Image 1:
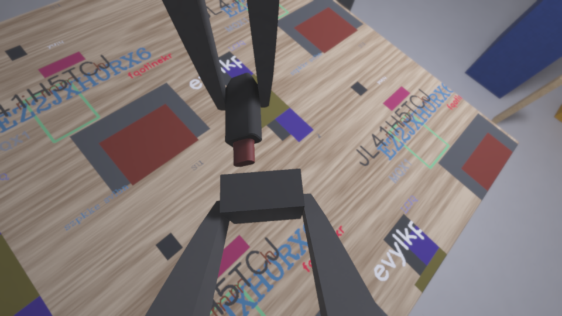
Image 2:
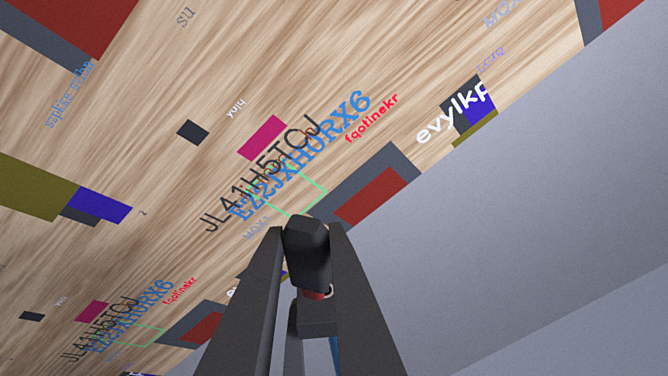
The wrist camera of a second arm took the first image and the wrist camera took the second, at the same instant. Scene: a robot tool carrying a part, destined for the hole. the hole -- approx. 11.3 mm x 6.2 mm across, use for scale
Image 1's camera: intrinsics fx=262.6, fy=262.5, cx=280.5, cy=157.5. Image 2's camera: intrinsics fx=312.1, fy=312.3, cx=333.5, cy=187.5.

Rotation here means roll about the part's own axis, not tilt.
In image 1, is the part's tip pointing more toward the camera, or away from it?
Toward
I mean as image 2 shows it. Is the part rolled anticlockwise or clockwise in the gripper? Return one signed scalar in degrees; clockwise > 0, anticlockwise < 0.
22
